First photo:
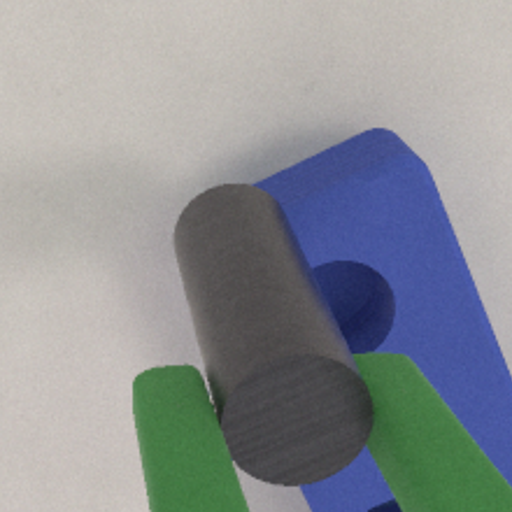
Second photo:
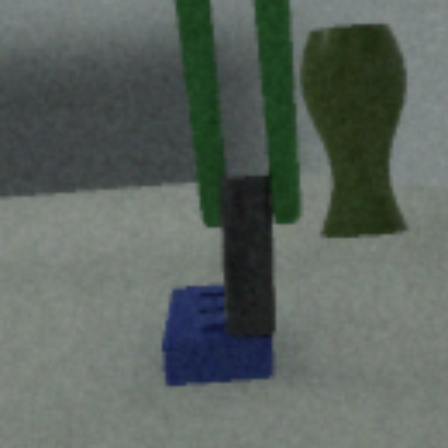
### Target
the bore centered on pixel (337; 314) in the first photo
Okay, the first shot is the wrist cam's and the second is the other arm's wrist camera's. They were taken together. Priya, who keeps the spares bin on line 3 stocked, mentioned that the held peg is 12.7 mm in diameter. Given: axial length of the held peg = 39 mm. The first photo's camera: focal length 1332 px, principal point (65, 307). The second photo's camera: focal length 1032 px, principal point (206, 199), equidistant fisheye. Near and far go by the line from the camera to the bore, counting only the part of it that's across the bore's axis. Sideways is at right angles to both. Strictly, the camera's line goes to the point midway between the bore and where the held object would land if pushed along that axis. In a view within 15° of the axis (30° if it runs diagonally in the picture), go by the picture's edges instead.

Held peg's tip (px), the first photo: (231, 237)
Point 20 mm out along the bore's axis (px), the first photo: (385, 397)
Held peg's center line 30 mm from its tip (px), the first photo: (279, 370)
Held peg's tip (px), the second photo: (250, 331)
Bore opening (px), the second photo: (221, 327)
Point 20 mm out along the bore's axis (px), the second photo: (215, 252)
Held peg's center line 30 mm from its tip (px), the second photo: (246, 211)
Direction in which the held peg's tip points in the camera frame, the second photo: [0.04, 1.00, 0.03]
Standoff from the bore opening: 1.0 mm
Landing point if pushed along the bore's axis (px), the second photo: (251, 335)
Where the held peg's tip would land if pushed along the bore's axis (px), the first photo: (229, 234)

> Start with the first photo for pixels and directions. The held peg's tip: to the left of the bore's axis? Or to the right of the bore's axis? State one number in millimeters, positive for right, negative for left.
-6.4

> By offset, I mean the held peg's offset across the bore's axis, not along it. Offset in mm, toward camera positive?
14.9 mm

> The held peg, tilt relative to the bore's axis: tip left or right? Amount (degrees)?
Right, 2 deg

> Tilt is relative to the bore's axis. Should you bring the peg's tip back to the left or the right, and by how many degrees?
The left, 2°

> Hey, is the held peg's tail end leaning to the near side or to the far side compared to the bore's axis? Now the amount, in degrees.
Far side, 1 deg

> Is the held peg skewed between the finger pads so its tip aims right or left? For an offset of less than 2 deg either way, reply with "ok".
ok
